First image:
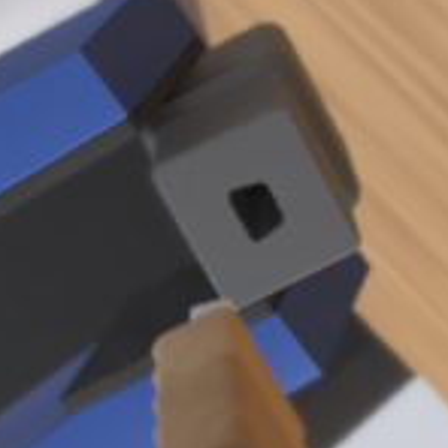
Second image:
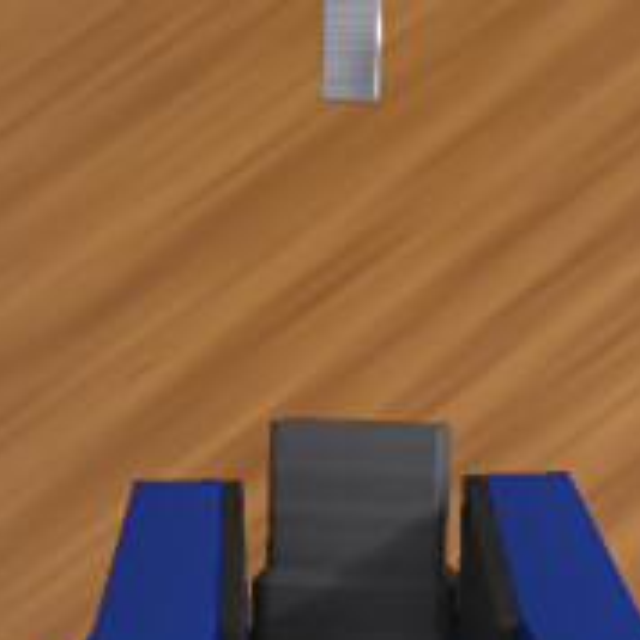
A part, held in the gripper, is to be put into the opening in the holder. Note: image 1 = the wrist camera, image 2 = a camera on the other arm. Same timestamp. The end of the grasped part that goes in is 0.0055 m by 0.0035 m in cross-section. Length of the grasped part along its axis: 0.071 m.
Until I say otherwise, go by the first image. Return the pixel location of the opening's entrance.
(257, 209)
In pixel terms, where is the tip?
(222, 326)
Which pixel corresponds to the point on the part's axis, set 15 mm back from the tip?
(230, 402)
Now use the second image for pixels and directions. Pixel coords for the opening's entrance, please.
(364, 421)
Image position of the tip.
(350, 102)
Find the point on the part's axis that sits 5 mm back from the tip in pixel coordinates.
(352, 46)
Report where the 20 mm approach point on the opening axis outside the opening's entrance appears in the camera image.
(371, 213)
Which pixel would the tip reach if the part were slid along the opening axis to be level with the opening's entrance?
(340, 421)
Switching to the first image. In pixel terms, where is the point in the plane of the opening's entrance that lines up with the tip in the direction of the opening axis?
(215, 210)
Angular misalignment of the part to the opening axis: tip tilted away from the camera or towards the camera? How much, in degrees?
0°
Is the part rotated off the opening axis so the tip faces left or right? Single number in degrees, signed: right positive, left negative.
-1
